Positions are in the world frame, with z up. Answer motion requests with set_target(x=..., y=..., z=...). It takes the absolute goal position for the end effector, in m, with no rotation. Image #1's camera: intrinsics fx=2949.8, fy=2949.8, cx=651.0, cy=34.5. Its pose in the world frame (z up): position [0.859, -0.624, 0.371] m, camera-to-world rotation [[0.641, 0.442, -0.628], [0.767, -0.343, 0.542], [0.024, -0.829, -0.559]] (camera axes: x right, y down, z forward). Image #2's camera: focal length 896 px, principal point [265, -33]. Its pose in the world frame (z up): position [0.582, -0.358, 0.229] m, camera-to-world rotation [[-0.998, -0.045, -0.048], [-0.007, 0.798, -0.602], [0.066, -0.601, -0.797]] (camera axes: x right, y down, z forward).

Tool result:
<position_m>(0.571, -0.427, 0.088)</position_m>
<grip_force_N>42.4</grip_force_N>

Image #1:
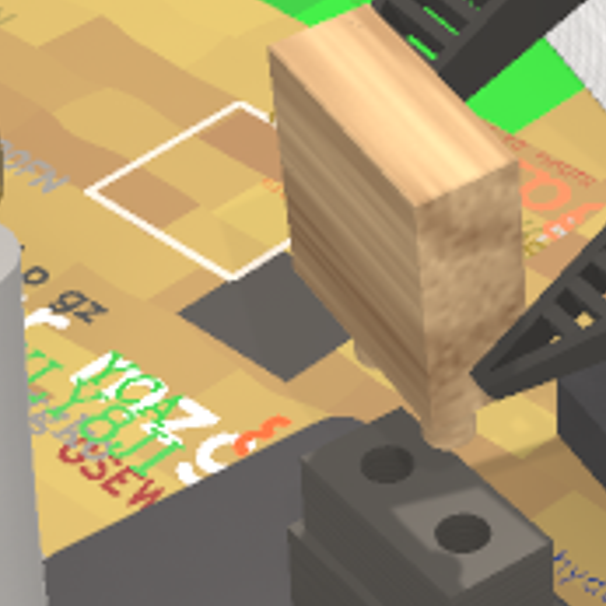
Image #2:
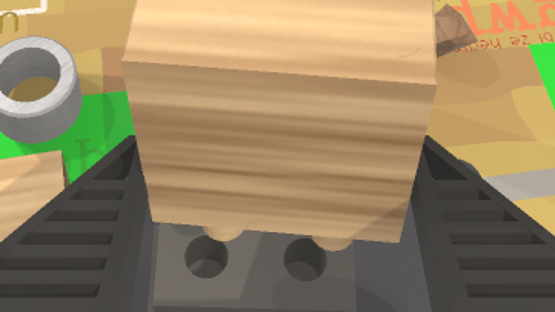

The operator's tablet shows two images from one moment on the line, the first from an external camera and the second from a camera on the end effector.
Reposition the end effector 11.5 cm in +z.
set_target(x=0.571, y=-0.427, z=0.203)
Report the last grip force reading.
42.4 N
